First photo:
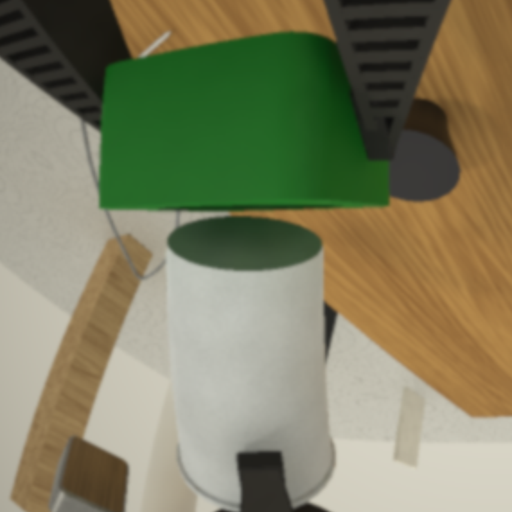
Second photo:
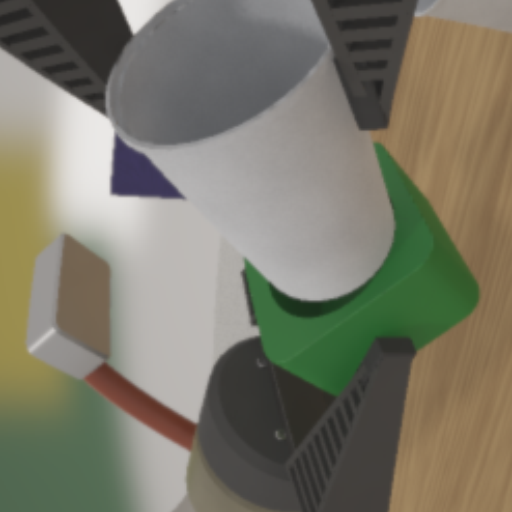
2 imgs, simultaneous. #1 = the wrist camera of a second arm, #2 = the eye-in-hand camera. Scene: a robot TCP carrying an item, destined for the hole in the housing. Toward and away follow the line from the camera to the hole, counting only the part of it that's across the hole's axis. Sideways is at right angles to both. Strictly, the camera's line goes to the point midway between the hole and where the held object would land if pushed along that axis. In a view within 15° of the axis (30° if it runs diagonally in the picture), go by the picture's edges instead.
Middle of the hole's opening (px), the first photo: [250, 208]
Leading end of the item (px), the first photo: [244, 239]
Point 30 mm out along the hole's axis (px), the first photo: [256, 327]
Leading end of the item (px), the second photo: [324, 233]
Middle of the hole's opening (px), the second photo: [328, 244]
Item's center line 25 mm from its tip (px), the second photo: [294, 183]
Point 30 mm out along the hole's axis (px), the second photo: [265, 188]
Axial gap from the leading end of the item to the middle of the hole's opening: 7.9 mm
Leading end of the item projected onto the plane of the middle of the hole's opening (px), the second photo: [339, 247]
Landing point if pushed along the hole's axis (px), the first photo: [244, 208]
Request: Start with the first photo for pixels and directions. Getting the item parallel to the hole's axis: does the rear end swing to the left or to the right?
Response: Right
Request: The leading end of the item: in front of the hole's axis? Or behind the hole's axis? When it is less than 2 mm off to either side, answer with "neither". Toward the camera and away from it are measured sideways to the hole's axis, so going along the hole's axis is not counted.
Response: Behind
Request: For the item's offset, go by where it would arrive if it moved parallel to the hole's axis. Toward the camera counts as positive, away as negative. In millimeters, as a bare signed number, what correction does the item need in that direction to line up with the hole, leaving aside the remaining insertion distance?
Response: 4.8
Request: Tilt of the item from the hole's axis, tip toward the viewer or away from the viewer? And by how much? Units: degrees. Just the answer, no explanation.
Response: 18° toward
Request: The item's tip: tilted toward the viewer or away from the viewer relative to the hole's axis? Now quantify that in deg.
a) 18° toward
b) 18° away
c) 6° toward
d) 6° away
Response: a
